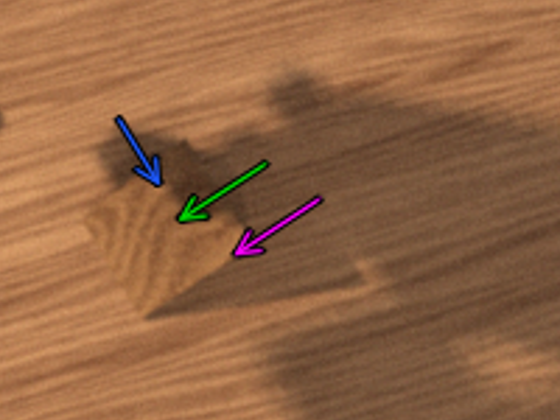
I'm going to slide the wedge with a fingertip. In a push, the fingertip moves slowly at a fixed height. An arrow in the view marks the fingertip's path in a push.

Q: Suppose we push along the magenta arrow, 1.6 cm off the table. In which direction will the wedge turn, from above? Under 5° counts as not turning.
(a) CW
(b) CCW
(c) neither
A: a
